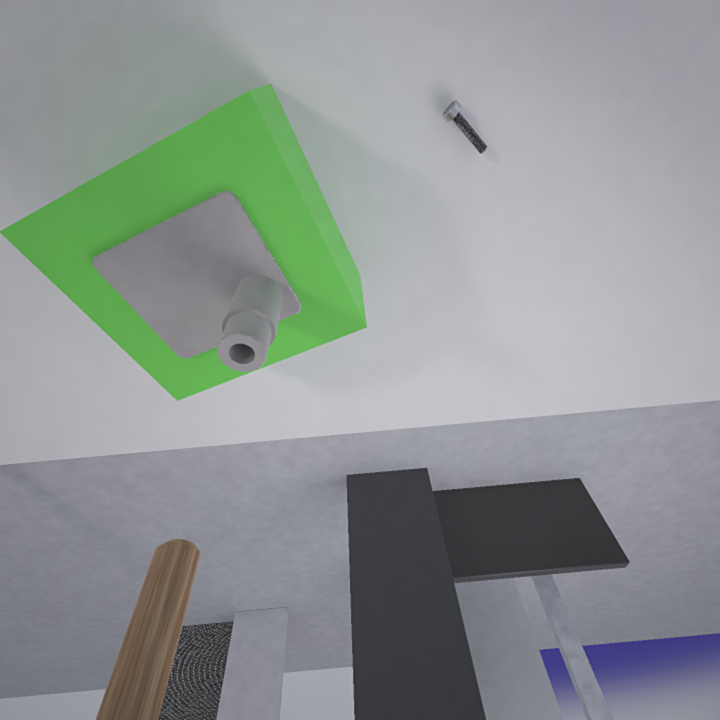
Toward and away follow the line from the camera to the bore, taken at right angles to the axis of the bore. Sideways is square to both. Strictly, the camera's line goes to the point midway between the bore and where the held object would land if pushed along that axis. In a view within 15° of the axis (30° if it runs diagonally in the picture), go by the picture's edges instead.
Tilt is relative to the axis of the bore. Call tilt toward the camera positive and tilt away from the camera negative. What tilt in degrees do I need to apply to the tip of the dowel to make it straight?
-3°
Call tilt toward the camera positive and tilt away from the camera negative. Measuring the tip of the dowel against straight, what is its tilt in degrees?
+3°
